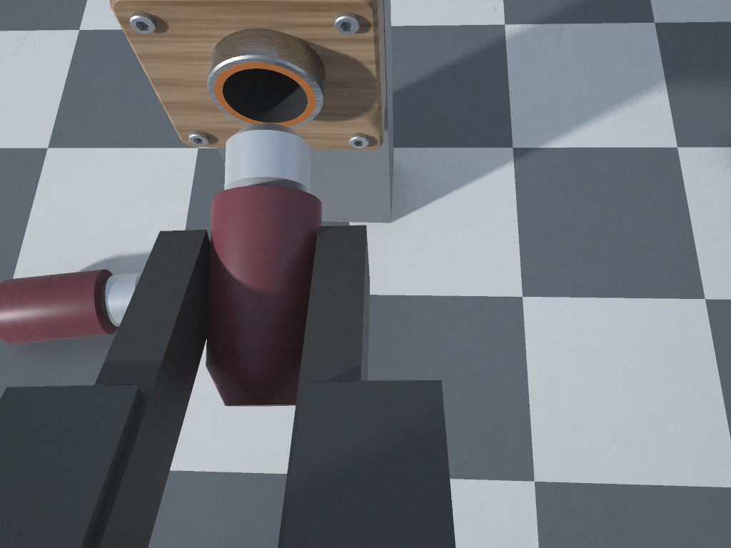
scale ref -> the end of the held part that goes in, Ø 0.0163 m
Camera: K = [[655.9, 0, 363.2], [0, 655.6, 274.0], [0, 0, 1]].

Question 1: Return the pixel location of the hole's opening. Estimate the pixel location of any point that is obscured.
[265, 97]
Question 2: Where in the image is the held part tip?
[268, 135]
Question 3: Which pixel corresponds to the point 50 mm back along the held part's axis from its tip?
[263, 395]
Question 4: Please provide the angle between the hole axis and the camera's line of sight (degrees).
53°
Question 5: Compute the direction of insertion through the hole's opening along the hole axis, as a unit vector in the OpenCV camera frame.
[0.06, -0.92, 0.39]
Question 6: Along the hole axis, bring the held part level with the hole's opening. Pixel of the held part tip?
[273, 104]
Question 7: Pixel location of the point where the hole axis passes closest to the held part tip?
[260, 129]
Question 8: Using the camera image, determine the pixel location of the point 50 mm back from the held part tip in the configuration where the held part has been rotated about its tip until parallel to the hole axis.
[234, 387]
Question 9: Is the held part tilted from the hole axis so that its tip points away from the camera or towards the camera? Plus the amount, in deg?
Towards, 10°
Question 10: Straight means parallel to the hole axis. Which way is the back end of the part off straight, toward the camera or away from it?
Away from the camera, by 10°.
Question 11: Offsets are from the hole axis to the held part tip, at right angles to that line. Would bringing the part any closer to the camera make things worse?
No
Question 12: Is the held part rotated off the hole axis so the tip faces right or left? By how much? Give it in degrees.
Left, 6°
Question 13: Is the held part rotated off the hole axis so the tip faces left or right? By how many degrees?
Left, 6°
